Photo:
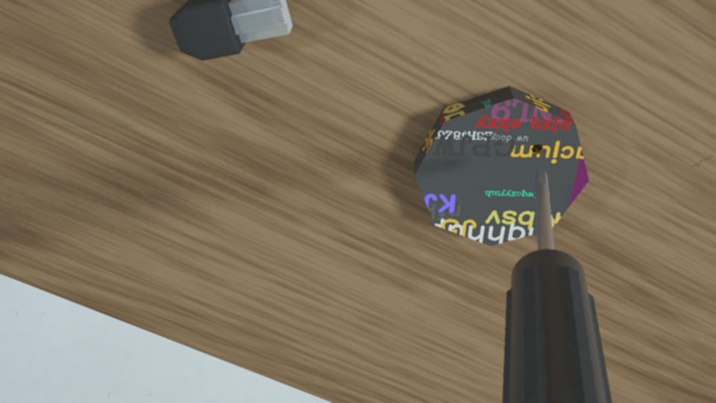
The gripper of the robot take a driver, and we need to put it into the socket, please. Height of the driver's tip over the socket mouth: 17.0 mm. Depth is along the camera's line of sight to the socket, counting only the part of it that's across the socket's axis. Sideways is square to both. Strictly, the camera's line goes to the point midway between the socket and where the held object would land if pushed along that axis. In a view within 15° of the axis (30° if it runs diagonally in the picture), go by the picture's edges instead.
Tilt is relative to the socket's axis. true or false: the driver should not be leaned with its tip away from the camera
true

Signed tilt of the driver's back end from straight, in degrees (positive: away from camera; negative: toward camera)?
-12°

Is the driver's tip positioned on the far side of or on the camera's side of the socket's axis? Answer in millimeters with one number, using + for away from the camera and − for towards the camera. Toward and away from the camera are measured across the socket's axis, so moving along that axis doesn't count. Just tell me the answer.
-1.8

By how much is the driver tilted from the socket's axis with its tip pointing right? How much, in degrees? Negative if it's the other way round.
6

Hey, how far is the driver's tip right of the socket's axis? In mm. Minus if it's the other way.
-1.7

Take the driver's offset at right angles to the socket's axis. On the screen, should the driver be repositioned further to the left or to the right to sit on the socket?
It should be repositioned further to the right.
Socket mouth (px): [537, 149]
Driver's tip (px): [540, 174]
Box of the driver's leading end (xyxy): [534, 169, 547, 180]
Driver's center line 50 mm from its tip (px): [546, 263]
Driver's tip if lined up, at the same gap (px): [548, 177]
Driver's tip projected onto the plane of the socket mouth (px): [530, 146]
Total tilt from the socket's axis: 13°
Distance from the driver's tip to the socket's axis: 2.5 mm
